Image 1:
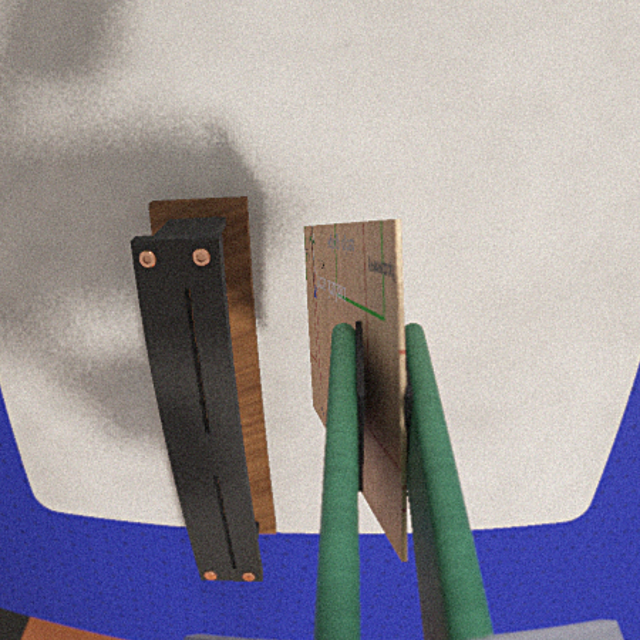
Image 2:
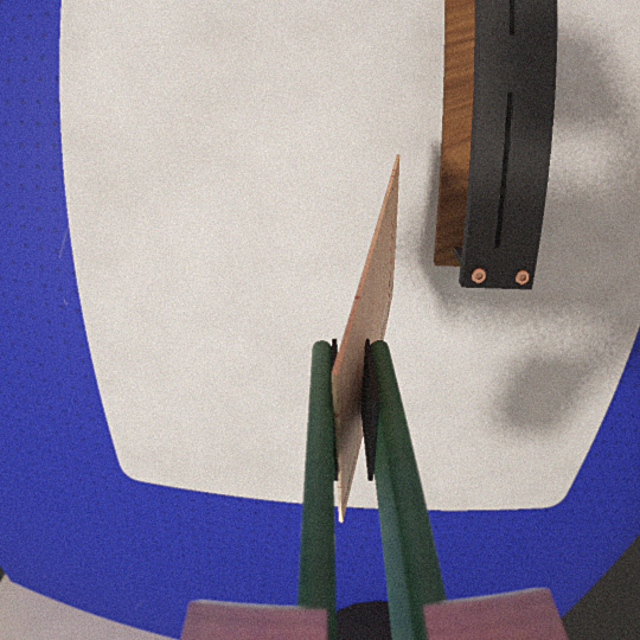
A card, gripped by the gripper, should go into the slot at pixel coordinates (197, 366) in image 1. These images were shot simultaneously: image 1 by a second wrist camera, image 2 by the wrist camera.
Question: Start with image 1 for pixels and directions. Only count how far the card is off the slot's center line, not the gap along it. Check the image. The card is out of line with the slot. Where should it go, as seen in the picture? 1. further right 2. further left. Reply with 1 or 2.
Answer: 2

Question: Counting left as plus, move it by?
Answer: 30.4 mm

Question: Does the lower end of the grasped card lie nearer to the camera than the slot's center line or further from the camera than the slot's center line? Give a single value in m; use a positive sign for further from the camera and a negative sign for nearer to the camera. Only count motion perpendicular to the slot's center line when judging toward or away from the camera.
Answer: -0.0306

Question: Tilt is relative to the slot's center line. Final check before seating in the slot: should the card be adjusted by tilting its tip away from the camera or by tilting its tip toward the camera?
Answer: It should be adjusted by tilting its tip 18° toward the camera.

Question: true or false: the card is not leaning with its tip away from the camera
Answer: false

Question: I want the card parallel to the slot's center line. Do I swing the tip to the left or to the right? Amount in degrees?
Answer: 6° right

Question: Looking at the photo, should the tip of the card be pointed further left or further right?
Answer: It should be pointed further right.
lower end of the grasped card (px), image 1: x=309, y=318
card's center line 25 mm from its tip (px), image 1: x=325, y=333
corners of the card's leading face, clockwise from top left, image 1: x=303, y=231, x=306, y=230, x=315, y=401, x=312, y=401
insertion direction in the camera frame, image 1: [-0.05, -0.37, 0.93]
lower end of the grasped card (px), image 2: x=395, y=231
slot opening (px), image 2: x=505, y=171
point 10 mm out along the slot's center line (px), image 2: x=514, y=176
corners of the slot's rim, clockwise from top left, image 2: x=507, y=93, x=512, y=94, x=499, y=246, x=494, y=246
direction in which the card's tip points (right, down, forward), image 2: [0.23, -0.65, 0.73]
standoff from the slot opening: 0.0086 m
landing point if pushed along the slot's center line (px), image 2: x=393, y=224
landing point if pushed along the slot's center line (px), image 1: x=309, y=306

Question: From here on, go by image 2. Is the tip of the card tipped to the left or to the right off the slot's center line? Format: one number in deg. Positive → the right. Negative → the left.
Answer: 10

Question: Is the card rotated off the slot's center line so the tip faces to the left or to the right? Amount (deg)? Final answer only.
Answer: 10° right

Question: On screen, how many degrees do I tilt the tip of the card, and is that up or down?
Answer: 15°, down

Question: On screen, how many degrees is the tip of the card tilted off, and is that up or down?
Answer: 15°, up

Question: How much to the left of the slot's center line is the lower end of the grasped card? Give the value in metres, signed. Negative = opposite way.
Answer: 0.0379
